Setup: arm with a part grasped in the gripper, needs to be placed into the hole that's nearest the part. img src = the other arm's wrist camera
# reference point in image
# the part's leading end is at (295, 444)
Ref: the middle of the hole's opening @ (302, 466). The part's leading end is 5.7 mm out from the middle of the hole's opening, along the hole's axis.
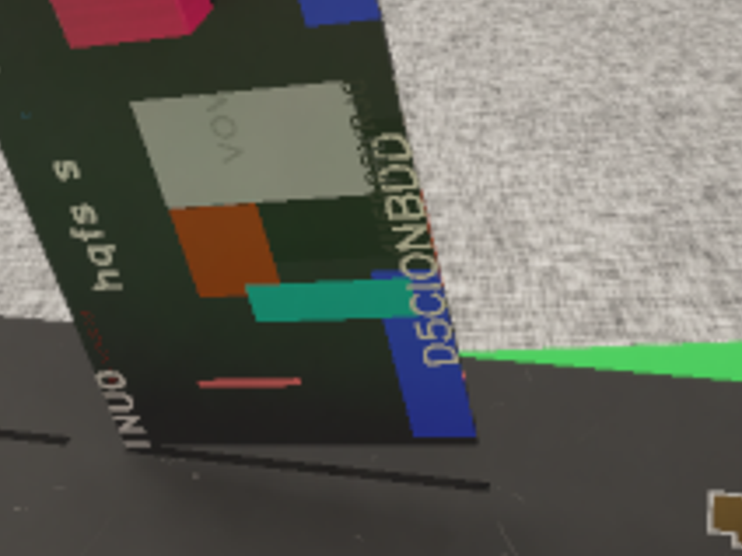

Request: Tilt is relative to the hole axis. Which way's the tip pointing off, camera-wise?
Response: Toward the camera.
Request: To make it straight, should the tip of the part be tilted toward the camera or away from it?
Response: The tip should be tilted 3° away from the camera.
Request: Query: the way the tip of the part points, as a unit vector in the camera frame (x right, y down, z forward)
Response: [0.21, 0.80, 0.56]
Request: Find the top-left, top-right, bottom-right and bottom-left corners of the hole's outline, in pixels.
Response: (130, 443), (488, 482), (485, 492), (125, 452)
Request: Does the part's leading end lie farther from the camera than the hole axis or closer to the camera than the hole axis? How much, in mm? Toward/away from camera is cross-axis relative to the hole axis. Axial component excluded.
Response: closer, 1.6 mm
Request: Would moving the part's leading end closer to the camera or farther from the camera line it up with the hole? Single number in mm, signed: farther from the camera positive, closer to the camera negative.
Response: 1.6
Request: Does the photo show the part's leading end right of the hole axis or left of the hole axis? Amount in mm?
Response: left, 0.6 mm
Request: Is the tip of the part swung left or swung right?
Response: It's swung right.
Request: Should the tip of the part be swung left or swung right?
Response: It should be swung left.
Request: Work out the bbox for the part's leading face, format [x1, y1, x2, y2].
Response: [134, 441, 469, 447]
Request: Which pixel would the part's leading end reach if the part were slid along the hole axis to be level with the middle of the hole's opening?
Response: (299, 474)
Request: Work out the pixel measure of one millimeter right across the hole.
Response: 6.9
